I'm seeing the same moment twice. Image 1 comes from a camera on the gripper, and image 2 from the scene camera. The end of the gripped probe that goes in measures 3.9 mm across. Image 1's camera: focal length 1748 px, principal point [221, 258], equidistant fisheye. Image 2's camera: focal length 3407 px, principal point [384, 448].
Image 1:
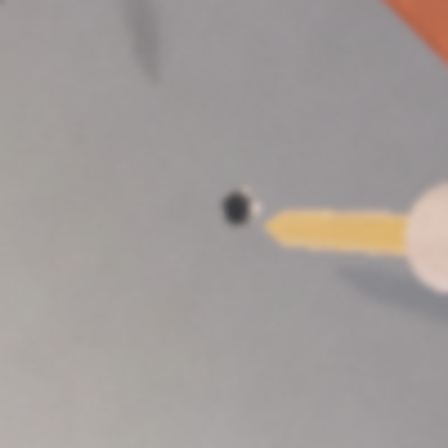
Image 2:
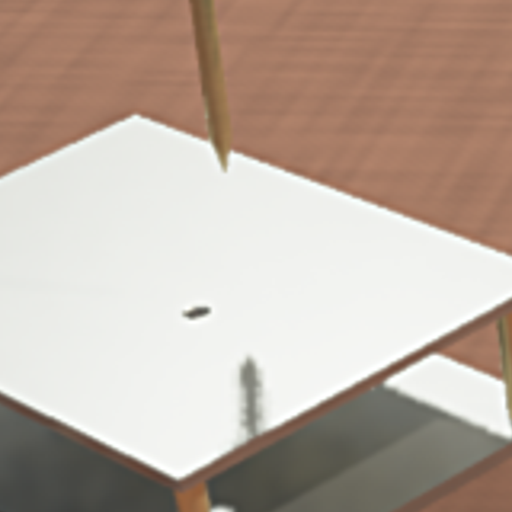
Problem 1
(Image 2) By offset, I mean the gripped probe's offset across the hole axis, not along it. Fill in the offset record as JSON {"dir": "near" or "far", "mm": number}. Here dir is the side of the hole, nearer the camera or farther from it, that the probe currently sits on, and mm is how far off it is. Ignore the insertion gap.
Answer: {"dir": "far", "mm": 3.5}
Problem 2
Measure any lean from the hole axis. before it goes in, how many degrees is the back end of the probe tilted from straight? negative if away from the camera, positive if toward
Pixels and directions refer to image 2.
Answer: -8.7°
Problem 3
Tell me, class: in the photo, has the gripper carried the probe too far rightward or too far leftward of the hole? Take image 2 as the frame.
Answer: It has carried it too far rightward.
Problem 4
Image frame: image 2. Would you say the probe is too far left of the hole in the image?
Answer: No
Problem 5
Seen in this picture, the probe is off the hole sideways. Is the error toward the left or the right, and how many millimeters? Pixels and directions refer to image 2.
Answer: Toward the right, 8.3 mm
